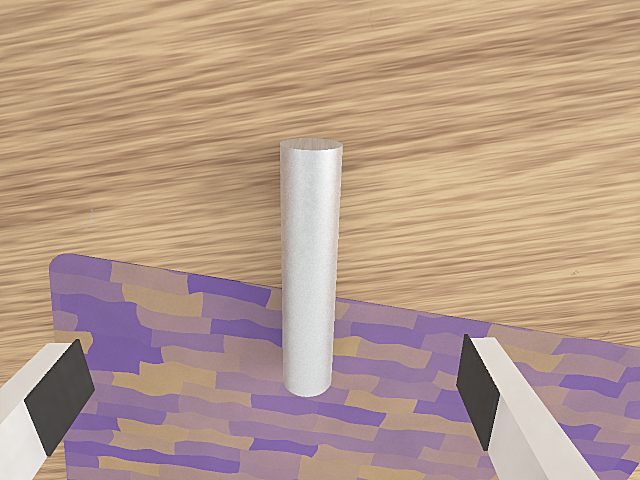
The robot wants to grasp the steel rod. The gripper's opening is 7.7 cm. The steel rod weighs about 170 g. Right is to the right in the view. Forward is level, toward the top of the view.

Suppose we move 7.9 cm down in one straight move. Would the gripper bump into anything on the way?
Yes

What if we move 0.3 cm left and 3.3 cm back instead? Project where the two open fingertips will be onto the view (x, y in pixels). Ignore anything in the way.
[109, 472] and [430, 468]

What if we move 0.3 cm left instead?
[71, 364] and [443, 360]

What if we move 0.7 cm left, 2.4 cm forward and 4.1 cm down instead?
[118, 192] and [398, 188]

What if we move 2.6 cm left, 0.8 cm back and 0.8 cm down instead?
[1, 368] and [331, 364]
